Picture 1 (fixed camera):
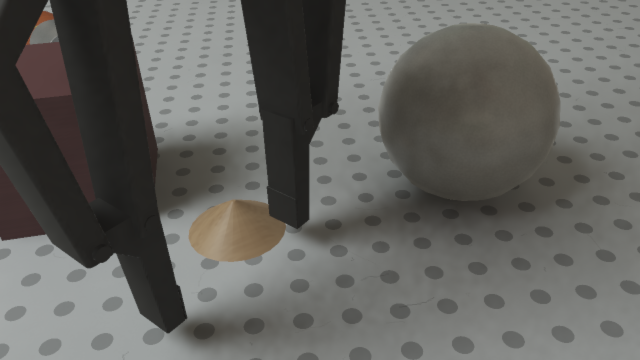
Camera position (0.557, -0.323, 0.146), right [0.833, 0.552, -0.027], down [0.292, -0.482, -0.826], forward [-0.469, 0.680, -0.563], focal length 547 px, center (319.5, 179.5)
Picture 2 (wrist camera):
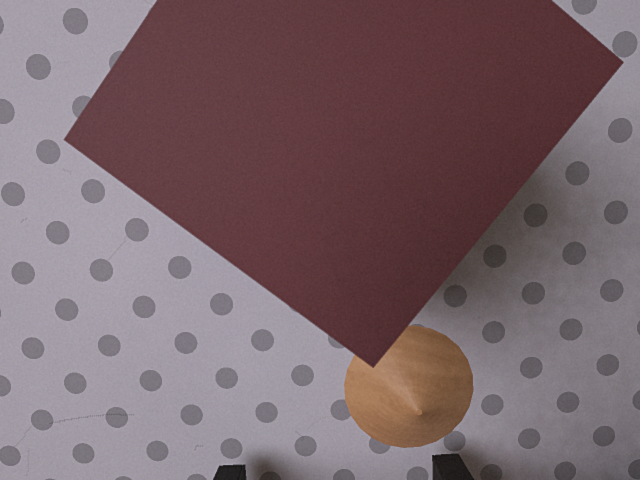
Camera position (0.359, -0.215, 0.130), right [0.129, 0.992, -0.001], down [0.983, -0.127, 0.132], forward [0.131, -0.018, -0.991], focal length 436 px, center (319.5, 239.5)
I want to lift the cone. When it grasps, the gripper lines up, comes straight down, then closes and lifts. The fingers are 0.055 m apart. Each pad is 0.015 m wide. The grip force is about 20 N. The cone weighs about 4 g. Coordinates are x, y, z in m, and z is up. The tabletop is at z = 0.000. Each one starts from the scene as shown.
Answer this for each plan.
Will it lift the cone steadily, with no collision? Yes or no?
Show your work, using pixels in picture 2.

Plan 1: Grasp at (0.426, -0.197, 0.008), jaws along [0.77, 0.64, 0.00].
Open fingertips: (343, 340) and (475, 459)
Their height above the table: 0.008 m
Way in: clear.
The fingers overlap it by 0.006 m from their tips.
They meet a corner or a slope.
That's too steep for friction to hold.
Answer: No

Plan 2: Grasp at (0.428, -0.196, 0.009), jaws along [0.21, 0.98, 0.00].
Open fingertips: (323, 401) and (509, 416)
Their height above the table: 0.009 m
Way in: clear.
The fingers overlap it by 0.006 m from their tips.
They meet a corner or a slope.
That's too steep for friction to hold.
Answer: No
